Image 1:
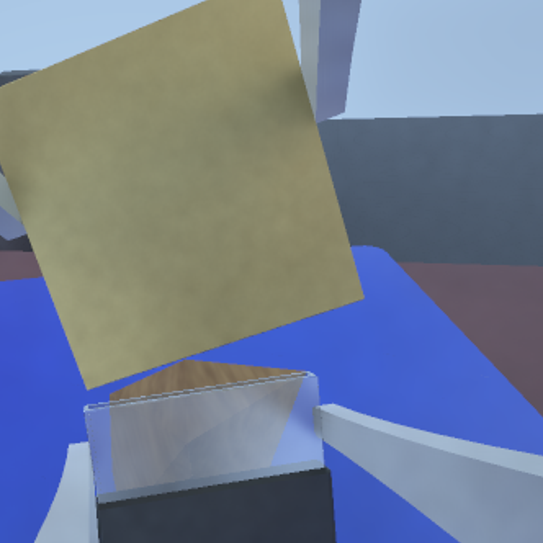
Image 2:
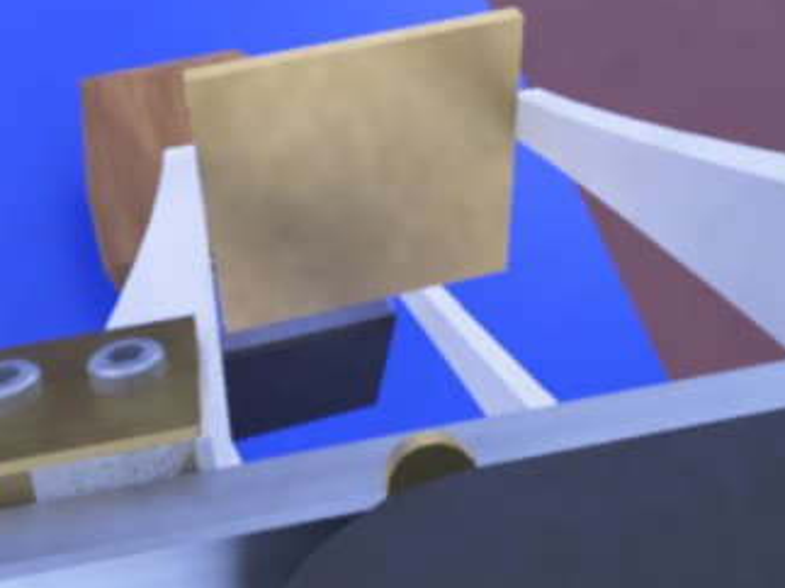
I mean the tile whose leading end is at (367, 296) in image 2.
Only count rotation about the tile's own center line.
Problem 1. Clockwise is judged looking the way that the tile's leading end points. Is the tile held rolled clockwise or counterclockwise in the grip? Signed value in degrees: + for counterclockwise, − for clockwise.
3
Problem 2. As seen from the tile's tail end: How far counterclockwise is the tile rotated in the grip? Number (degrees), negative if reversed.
3
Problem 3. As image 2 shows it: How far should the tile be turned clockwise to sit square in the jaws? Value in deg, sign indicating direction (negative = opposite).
3
